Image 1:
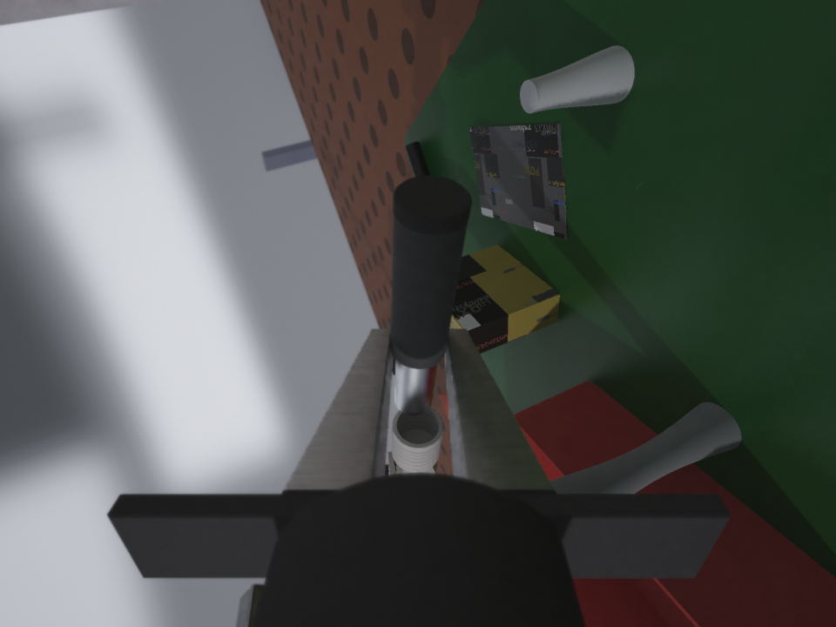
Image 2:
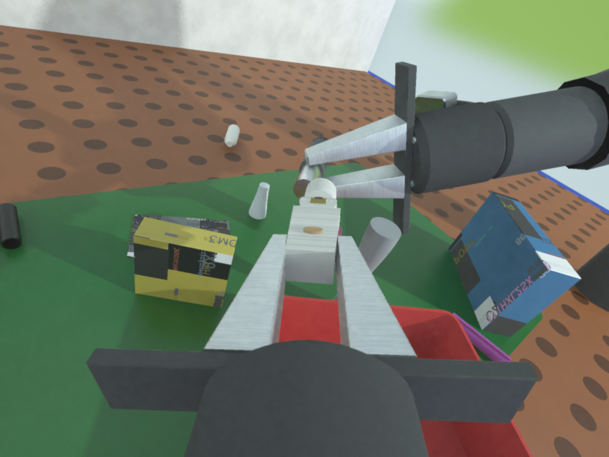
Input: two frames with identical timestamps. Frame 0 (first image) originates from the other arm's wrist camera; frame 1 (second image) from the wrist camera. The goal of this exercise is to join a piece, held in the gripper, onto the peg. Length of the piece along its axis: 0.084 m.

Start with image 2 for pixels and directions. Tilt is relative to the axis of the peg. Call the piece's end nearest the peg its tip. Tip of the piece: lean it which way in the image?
Right

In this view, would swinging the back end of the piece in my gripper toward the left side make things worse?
No

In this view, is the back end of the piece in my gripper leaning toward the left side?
No

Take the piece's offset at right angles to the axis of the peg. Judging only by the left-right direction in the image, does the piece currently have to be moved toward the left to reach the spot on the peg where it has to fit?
Yes

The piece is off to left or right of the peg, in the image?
Right

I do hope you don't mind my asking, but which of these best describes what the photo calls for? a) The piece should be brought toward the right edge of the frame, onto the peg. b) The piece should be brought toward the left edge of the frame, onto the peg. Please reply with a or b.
b
